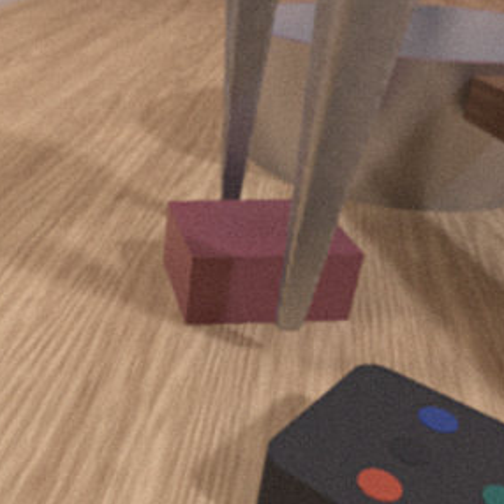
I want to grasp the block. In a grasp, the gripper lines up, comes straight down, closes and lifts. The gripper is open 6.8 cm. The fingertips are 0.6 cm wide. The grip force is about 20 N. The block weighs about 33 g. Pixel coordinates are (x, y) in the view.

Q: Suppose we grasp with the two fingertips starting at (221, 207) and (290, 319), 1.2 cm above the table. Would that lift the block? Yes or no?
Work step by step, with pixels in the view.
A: Way in: clear.
The fingers overlap it by 0.9 cm from their tips.
Width at the pads: 3.6 cm
Once gripped, the pads press on it head-on.
Weight: about 33 g
Center of mass: (253, 258), 0.1 cm horizontally from the middle of where it's gripped
The pads can hold that.
Answer: Yes
